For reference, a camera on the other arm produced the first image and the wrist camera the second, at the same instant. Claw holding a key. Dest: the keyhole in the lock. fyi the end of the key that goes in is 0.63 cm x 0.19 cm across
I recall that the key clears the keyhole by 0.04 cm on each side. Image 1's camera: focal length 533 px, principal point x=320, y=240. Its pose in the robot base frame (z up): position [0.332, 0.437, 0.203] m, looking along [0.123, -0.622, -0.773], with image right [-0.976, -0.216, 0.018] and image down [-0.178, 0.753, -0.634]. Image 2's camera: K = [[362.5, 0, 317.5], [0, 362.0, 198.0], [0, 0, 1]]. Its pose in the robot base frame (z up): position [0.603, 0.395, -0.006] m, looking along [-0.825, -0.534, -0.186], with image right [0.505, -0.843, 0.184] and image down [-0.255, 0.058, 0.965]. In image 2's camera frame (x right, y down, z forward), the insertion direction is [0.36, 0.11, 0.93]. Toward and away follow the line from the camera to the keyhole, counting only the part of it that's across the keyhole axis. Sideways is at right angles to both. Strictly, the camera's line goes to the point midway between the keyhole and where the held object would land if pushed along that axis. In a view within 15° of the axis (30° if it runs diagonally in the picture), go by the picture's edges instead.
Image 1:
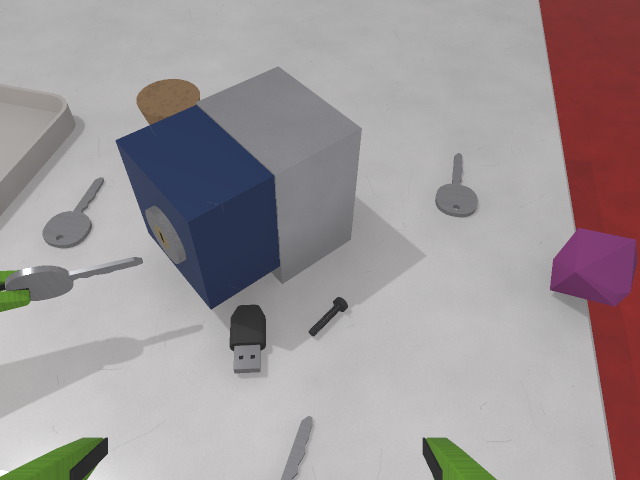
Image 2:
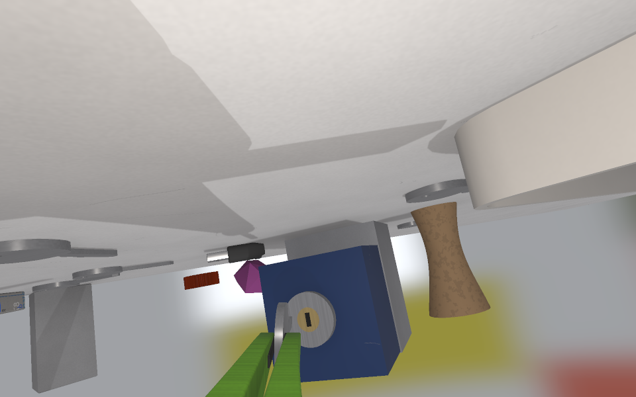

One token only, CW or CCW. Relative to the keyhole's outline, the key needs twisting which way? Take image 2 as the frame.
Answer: CCW

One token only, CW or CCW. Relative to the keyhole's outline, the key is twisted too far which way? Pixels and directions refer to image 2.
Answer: CW

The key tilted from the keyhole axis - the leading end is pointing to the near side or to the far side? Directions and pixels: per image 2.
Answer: far side

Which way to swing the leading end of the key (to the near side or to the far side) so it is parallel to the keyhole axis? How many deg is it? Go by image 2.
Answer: 20.1 degrees to the near side

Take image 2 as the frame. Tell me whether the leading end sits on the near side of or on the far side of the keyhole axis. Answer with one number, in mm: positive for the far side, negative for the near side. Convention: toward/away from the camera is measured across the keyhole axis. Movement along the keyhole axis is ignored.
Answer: 2.8

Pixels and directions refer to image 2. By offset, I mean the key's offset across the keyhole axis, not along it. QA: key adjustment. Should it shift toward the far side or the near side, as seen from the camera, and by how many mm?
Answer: Near side, 2.8 mm

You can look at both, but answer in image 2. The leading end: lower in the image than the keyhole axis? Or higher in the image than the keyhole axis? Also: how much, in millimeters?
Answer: 3.9 mm higher

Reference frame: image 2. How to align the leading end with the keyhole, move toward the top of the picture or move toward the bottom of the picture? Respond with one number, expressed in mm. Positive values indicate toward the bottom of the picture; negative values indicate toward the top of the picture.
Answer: 3.9
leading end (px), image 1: x=142, y=260
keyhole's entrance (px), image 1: x=161, y=237
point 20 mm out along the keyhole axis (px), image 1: x=120, y=259
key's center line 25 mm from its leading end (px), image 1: x=82, y=274
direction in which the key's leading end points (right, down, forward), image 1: [0.95, -0.23, 0.23]
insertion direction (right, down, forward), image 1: [0.77, -0.49, 0.42]
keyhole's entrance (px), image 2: x=308, y=319
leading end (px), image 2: x=290, y=319
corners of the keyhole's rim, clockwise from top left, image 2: x=304, y=313, x=309, y=312, x=311, y=326, x=307, y=326
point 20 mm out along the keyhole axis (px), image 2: x=291, y=328
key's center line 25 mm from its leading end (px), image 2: x=285, y=328
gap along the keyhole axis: 12.4 mm
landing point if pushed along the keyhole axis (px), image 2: x=300, y=314
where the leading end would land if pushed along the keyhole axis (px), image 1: x=167, y=246
